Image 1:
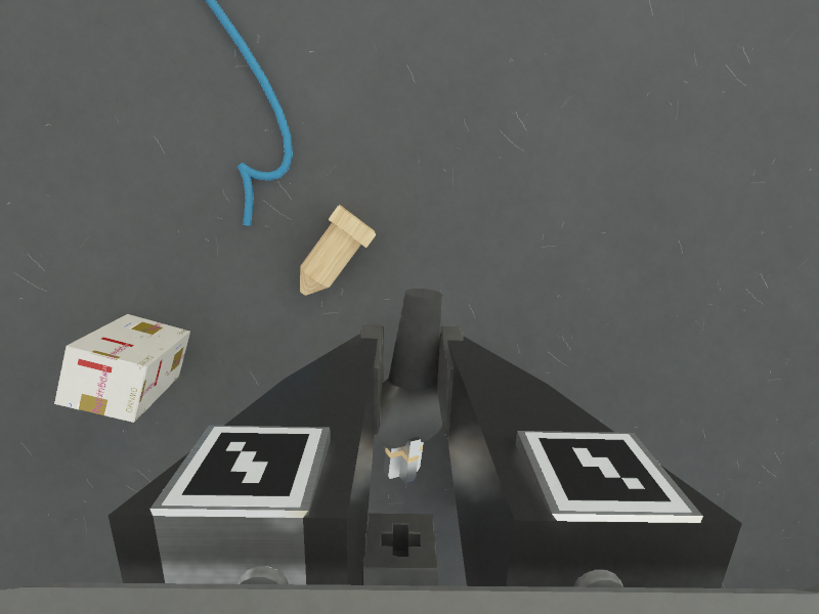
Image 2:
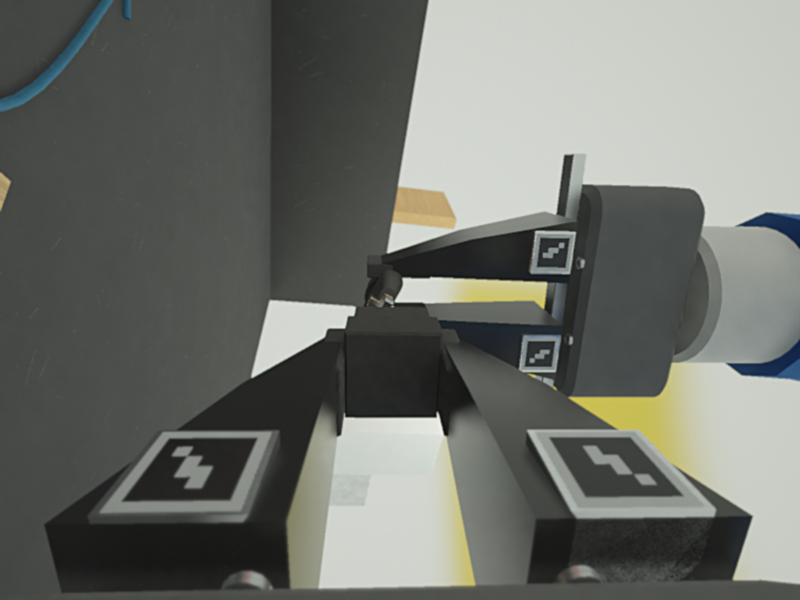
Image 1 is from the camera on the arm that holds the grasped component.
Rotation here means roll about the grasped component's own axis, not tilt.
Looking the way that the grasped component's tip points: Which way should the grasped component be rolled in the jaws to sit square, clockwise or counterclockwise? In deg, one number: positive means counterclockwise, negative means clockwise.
-29
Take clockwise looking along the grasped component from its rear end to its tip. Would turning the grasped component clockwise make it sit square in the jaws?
Yes
